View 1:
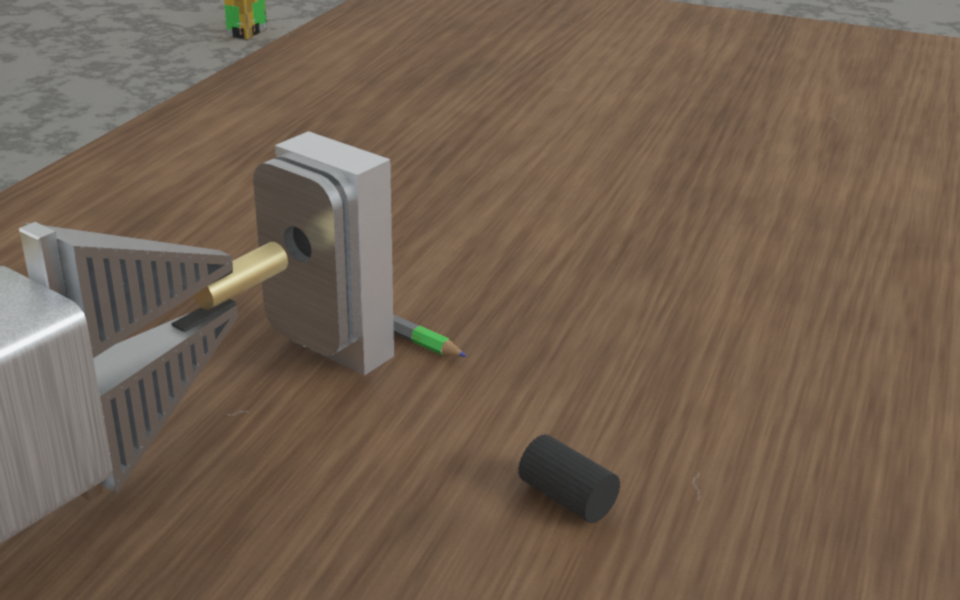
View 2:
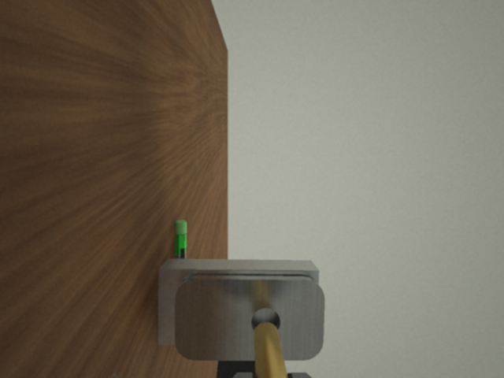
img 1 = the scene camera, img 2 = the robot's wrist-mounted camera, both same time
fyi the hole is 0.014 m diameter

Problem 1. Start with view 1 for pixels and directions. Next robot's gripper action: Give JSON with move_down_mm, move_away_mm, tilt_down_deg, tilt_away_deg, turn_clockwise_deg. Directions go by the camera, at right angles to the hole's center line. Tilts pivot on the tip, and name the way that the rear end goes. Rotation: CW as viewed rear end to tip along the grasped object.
{"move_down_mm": -0.5, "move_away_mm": -0.7, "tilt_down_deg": 0, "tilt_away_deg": 0, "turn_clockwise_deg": 0}
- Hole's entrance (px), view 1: [297, 244]
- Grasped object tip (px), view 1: [276, 256]
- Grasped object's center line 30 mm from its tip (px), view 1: [212, 289]
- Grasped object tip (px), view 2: [266, 334]
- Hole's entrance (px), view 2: [265, 322]
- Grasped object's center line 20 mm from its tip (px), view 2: [270, 367]
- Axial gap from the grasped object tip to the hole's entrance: 10 mm
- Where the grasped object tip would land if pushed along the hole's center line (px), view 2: [264, 321]
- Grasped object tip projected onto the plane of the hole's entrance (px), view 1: [297, 246]
